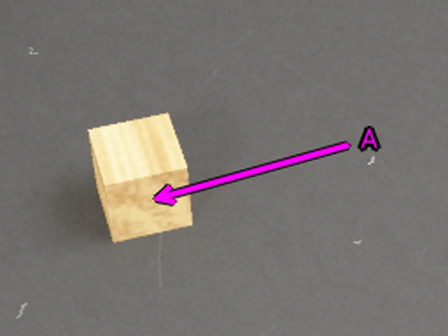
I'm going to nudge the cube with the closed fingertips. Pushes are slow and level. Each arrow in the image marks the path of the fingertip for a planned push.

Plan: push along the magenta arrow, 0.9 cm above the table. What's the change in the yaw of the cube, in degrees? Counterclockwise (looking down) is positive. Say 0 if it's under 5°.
-41
